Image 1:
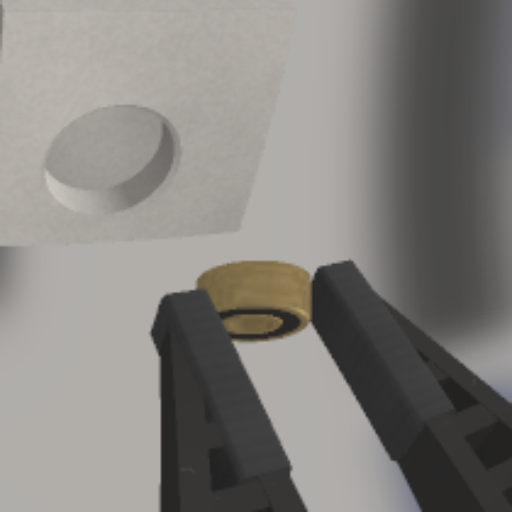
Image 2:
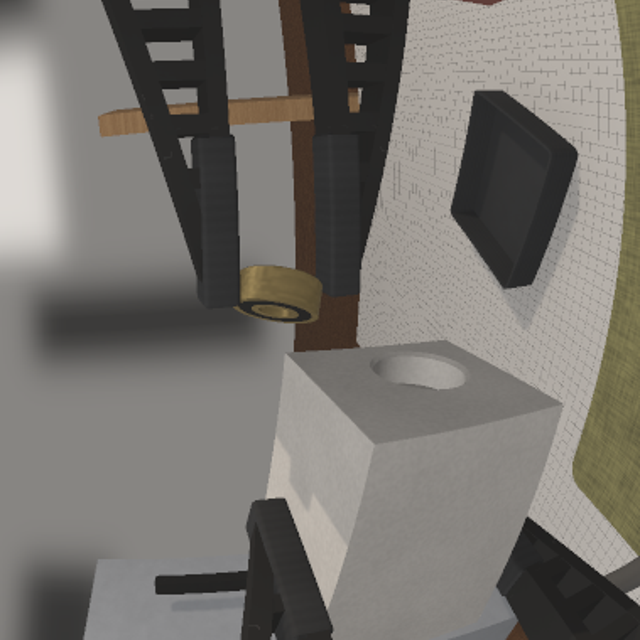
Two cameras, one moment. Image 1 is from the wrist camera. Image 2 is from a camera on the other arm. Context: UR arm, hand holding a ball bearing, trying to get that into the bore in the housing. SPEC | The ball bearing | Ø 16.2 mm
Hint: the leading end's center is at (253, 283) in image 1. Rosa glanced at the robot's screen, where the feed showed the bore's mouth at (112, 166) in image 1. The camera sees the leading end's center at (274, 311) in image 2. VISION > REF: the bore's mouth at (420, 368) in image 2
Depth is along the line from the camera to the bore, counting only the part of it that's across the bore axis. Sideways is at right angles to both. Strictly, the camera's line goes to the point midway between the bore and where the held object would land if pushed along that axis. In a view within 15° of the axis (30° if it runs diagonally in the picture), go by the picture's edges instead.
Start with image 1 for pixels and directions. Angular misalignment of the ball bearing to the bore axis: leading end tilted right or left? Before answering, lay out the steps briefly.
Leading end at (253, 283)
10 mm back along its center line: (248, 351)
If it were straight, that would be at (278, 335)
The difference has a component of 33.3 px left
At about 7.8 px/mm, that's 33.3 / 7.8 = 4.3 mm
Its back end leans asin(4.3 / 10) = 25° that way, so its leading end points right
Answer: Right
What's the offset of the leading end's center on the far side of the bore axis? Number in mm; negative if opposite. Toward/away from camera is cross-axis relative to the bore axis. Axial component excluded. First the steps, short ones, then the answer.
Image 1: leading end at (253, 283), bore at (112, 166)
Image 2: leading end at (274, 311), bore at (420, 368)
Let g be the gap along the axis, d the offset away from image 1's camera, and s the offset to the right in image 1
s ≈ 10.6 mm
In image 1 it looks 23.3 mm out along the axis: 0.63 g + 0.77 d - 0.07 s = 23.3
In image 2 it looks 6.2 mm out along the axis: 0.94 g + 0.13 d - 0.31 s = 6.2
Solving: g = 6.5 mm, d = 25.9 mm
Answer: 25.9
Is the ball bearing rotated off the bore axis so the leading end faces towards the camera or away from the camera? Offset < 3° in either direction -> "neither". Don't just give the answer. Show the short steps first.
If it were straight, the ball bearing would be seen about 52° from end-on
It's seen about 68° from end-on
Its back end leans 68 - 52 = 16° away from the camera, so its leading end points towards the camera
Answer: Towards
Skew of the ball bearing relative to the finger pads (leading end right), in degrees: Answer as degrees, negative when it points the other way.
18
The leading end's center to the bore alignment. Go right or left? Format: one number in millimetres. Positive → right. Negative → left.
-10.6
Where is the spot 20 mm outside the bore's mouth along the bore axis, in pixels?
(152, 276)
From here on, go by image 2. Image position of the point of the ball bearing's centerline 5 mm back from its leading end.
(279, 285)
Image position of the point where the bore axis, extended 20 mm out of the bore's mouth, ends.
(435, 251)
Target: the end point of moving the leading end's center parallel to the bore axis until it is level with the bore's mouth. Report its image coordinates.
(272, 345)
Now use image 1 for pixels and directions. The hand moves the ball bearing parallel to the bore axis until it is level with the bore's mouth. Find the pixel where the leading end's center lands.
(238, 253)
